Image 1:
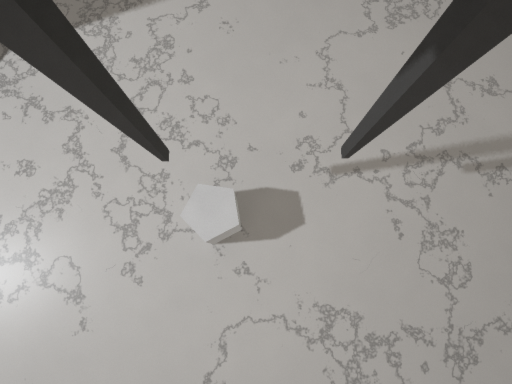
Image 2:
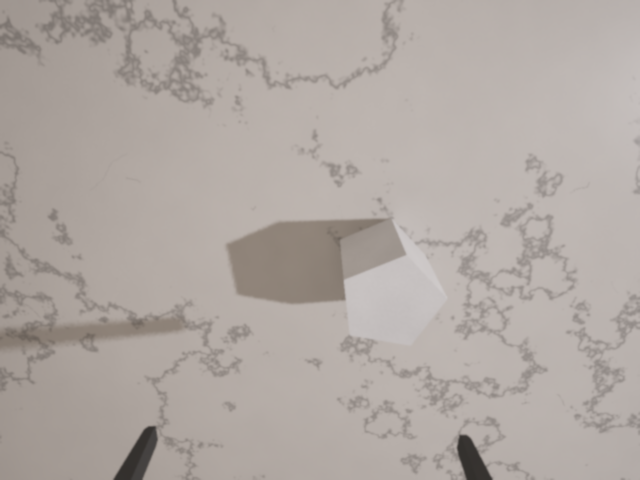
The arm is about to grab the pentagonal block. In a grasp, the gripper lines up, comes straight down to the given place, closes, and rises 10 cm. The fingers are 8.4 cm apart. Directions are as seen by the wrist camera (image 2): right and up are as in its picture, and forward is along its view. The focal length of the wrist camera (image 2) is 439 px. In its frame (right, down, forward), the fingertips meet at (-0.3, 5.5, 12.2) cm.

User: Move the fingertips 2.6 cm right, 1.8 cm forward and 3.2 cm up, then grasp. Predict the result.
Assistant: The fingers miss it, and close on air.

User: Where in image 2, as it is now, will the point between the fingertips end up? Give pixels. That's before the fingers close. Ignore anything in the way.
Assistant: (392, 312)

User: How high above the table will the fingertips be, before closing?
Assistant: 4.2 cm
